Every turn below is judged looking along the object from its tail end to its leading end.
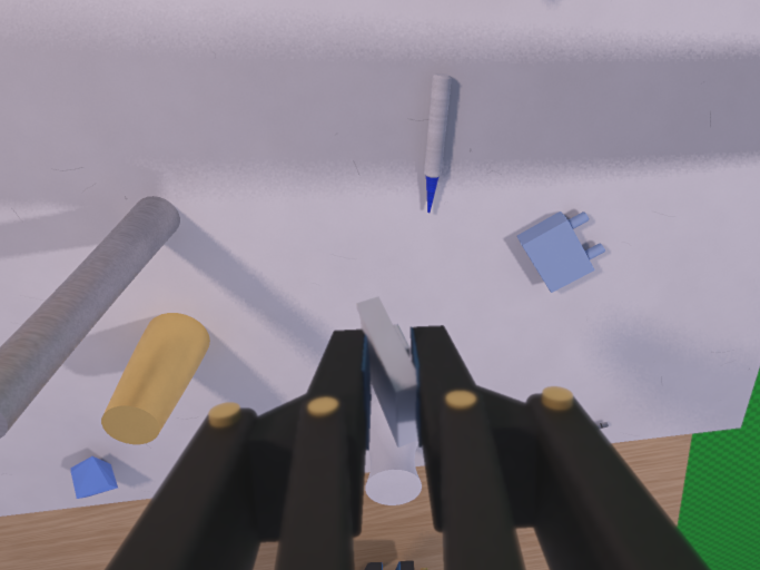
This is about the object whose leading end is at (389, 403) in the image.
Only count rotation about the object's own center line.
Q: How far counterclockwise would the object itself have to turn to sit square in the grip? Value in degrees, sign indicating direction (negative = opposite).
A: -19.3
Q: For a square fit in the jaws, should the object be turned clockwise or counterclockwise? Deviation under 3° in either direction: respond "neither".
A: Clockwise
